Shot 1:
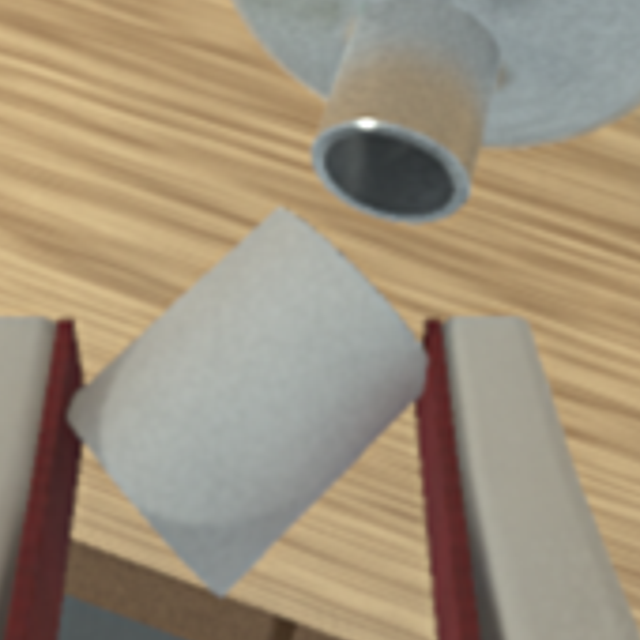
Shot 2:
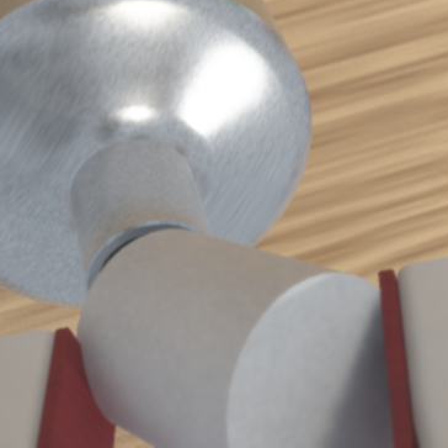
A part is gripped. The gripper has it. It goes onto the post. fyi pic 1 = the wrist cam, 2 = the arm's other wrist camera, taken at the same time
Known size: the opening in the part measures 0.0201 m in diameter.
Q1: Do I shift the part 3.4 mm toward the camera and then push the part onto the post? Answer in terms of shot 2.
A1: Not yet. That move goes the wrong way. Swing the part's rear end 28 degrees left and 21 degrees away from the camera, pivoting on its leading end. Move the part 3.4 mm away from the camera. Then push it straight on.
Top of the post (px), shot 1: [388, 176]
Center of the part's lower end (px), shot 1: [355, 292]
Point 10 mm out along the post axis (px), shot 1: [366, 250]
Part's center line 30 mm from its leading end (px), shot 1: [145, 495]
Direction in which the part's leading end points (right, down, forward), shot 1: [0.73, -0.63, 0.26]
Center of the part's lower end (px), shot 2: [163, 329]
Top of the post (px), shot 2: [153, 277]
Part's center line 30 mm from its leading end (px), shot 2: [321, 393]
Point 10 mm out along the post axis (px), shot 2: [166, 329]
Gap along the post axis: 13.4 mm
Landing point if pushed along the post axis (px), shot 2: [146, 259]
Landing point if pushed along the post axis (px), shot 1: [384, 192]
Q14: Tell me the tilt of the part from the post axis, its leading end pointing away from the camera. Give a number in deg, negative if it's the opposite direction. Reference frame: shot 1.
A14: -19
